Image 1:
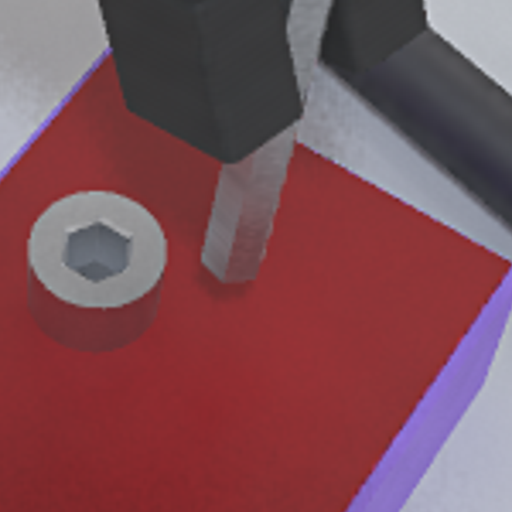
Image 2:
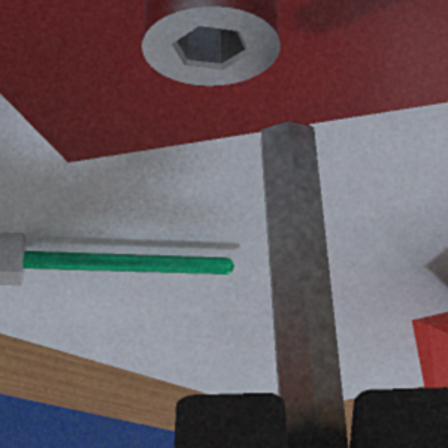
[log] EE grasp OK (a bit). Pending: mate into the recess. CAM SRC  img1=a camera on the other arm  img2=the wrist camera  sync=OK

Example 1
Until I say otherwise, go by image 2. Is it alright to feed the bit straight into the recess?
No. Turn the bit 15 degrees counterclockwise, as seen from its tail end. Shift the bit 8.5 mm left and 12.7 mm closer to the camera. Then guide it straight in.
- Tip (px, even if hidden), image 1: (232, 259)
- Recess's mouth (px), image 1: (97, 248)
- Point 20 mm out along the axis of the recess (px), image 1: (107, 148)
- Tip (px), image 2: (286, 132)
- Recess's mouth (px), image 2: (211, 48)
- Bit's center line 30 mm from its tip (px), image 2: (309, 384)
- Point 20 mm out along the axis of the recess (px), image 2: (213, 210)
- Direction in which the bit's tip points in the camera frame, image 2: [-0.05, -0.85, 0.52]
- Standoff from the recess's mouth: 4.2 mm
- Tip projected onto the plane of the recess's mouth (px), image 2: (284, 103)
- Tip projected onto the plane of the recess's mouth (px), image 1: (228, 278)
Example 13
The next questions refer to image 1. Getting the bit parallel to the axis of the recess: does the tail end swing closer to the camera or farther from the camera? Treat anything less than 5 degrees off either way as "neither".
neither
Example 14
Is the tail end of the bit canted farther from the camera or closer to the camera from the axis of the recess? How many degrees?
0 degrees
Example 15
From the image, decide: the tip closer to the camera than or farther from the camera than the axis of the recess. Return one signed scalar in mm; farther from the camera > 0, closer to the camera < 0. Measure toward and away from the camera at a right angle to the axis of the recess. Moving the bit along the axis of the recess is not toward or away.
-1.5
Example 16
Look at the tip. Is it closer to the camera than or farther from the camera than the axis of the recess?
Closer
